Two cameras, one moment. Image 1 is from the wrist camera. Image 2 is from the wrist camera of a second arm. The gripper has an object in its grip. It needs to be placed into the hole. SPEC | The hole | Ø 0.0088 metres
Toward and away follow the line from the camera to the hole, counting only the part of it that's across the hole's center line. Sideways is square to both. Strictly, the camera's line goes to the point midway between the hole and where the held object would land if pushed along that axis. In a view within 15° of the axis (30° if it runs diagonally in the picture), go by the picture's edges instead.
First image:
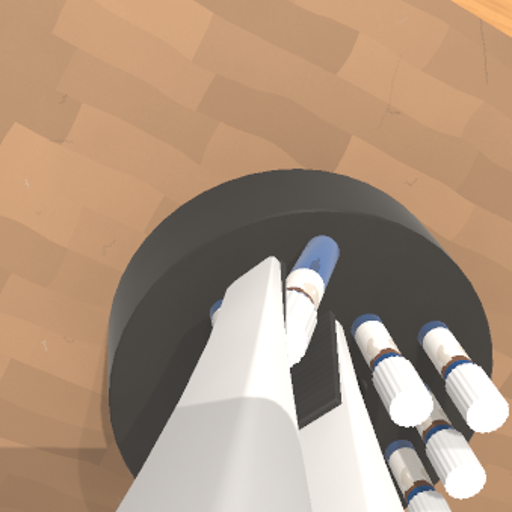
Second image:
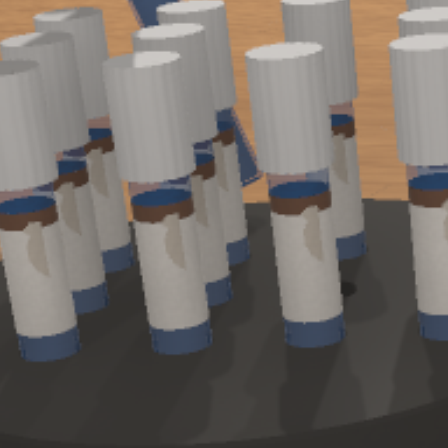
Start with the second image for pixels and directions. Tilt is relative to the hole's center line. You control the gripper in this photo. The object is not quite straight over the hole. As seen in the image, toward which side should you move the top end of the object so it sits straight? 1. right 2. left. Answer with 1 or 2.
1

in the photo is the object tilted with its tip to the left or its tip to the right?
right

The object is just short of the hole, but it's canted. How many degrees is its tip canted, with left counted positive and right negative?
-19°

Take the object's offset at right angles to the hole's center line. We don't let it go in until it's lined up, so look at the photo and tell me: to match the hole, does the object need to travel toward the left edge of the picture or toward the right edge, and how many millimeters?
Toward the right edge, 11.6 mm

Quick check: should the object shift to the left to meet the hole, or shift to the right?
It should shift to the right.

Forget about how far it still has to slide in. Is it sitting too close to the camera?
No

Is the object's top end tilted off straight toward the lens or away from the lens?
Away from the lens, 10 degrees.

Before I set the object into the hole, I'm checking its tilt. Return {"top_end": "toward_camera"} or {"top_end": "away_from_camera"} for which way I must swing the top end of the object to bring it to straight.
{"top_end": "toward_camera"}

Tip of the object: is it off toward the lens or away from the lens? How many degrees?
Toward the lens, 10°
